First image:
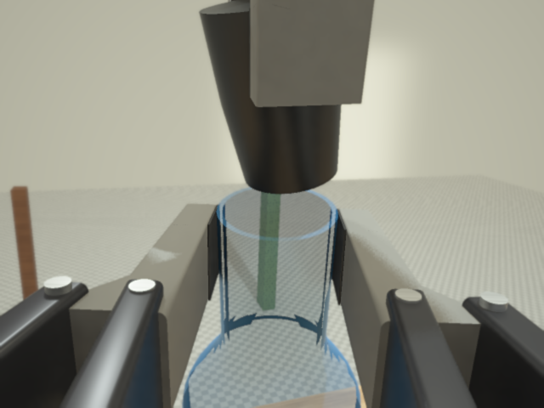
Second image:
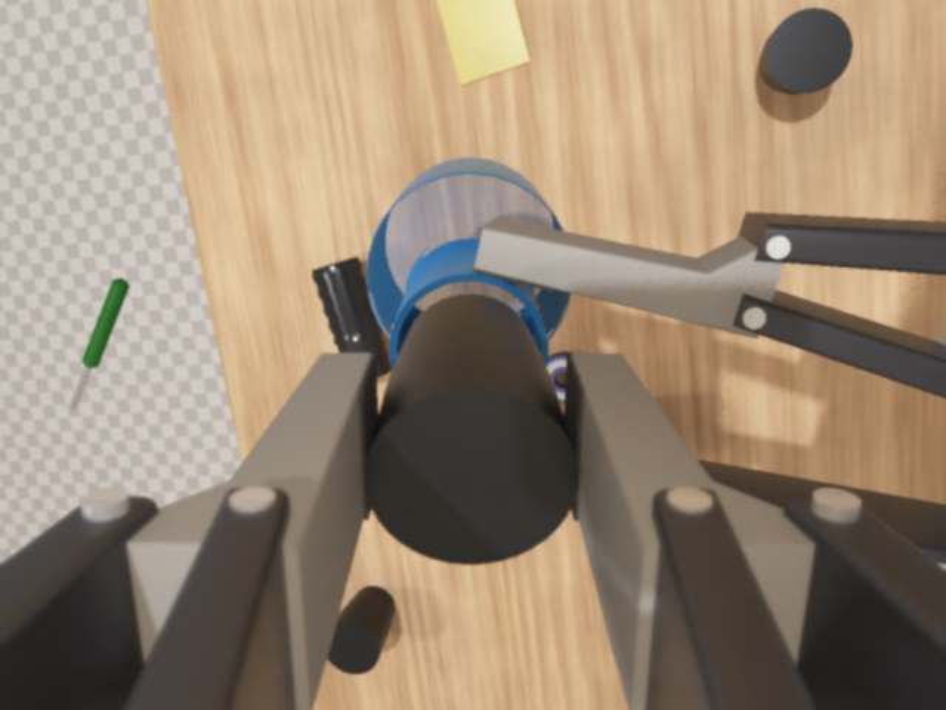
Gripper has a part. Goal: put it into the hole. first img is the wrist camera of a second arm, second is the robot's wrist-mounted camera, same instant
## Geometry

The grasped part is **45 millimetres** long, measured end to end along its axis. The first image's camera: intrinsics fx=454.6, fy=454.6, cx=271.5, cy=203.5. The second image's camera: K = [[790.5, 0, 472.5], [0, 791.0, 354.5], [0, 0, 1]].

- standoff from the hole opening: 12 mm
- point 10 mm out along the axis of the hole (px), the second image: [468, 366]
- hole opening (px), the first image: [277, 209]
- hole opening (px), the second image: [469, 352]
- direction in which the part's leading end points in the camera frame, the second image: [-0.01, -0.45, 0.89]
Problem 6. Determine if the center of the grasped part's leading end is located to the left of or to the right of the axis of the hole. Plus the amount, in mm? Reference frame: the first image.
right, 4 mm
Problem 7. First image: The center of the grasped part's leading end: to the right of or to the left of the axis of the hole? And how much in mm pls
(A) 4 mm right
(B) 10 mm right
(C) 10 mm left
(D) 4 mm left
A
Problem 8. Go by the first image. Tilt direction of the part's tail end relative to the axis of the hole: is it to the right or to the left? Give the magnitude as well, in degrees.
left, 9 deg
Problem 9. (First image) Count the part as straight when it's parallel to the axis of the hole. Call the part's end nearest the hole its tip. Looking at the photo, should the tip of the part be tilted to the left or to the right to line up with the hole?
To the left.
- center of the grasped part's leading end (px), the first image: [290, 171]
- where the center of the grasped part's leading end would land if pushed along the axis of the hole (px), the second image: [469, 336]
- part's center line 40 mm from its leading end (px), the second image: [471, 463]
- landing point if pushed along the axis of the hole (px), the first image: [289, 208]
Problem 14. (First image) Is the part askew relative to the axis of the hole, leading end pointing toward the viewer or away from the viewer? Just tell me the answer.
away
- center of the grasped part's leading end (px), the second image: [469, 353]
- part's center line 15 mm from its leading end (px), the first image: [284, 121]
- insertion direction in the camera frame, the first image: [-0.02, 0.89, 0.45]
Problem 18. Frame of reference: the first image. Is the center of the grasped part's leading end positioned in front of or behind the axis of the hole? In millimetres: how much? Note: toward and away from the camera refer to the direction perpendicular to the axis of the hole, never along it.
behind, 1 mm
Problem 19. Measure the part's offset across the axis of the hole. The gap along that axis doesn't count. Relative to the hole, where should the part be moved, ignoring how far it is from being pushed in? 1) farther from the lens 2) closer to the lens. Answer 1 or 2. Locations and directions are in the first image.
2
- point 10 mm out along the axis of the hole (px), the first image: [278, 178]
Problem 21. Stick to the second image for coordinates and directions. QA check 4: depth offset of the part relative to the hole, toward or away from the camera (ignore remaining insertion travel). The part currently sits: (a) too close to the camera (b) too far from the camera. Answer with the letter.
a
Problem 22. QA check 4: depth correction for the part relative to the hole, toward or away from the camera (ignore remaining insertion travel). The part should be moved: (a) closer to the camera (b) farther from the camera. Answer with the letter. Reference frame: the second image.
b
